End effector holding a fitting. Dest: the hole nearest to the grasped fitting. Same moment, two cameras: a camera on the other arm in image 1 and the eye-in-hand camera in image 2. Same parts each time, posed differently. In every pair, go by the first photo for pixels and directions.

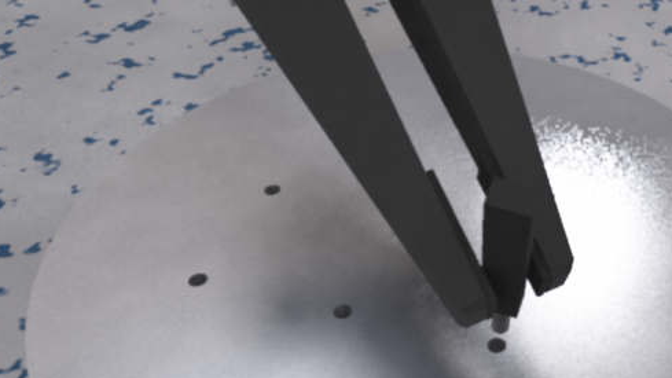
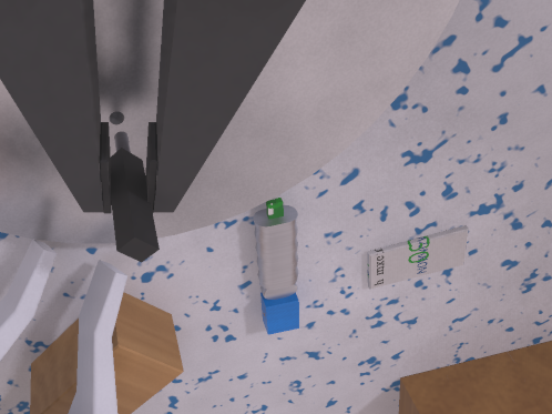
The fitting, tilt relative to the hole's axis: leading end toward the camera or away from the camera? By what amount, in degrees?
away, 8 deg

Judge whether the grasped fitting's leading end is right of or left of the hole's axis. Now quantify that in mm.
right, 0.9 mm

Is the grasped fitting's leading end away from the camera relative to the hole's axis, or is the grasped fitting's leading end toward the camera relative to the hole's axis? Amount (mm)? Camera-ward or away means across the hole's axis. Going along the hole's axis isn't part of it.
toward, 1.0 mm

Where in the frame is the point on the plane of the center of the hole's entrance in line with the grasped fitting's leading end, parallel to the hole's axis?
(500, 348)

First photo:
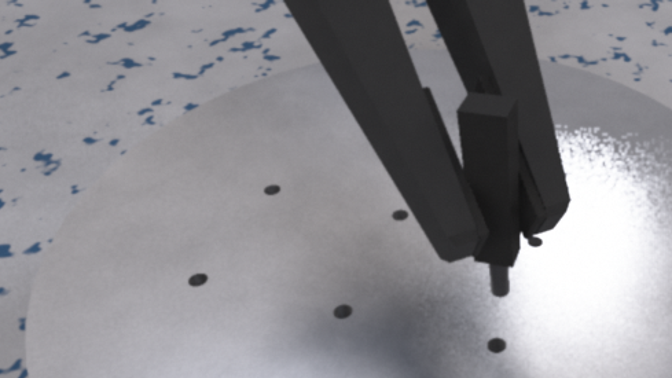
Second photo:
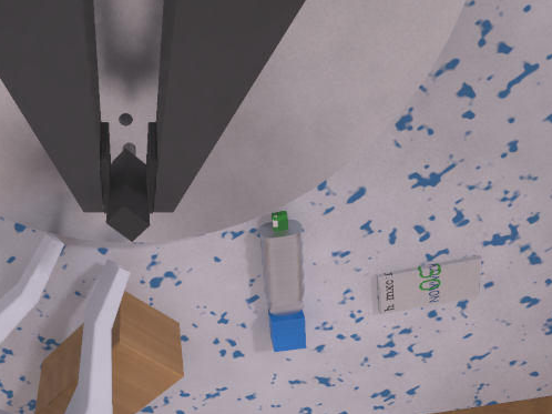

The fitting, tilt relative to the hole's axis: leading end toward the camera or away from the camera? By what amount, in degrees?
toward, 4 deg

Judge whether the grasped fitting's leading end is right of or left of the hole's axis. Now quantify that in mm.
right, 1.1 mm

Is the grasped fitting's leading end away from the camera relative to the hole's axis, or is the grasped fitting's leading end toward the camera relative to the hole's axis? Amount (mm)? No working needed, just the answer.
away, 0.3 mm

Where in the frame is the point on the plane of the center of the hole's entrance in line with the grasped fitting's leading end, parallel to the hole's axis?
(501, 344)

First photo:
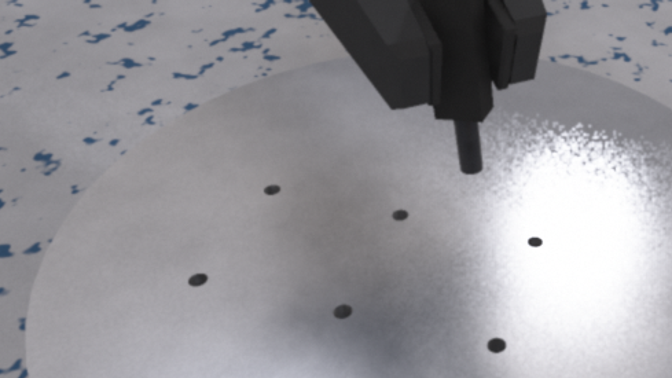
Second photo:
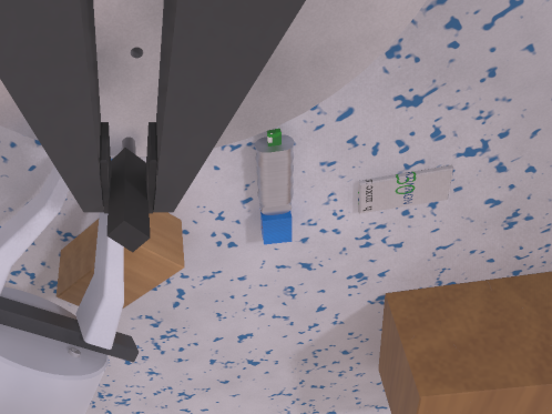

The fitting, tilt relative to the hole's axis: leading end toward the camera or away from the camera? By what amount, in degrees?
toward, 9 deg

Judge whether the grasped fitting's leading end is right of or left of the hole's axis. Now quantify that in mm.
left, 3.1 mm

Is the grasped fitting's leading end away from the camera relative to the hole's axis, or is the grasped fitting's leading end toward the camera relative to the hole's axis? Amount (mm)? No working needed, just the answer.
away, 0.8 mm

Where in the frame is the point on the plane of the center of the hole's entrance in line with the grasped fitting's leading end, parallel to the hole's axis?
(482, 343)
